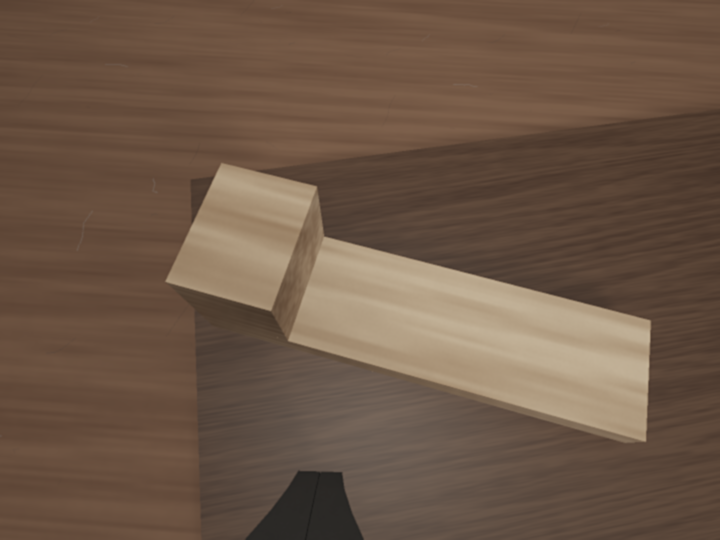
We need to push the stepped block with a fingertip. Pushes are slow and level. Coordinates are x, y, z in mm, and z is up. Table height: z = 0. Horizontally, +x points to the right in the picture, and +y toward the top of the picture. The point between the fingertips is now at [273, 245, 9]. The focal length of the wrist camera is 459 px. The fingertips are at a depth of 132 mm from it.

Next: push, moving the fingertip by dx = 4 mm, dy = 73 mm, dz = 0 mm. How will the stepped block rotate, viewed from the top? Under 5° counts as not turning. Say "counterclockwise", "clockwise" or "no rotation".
clockwise
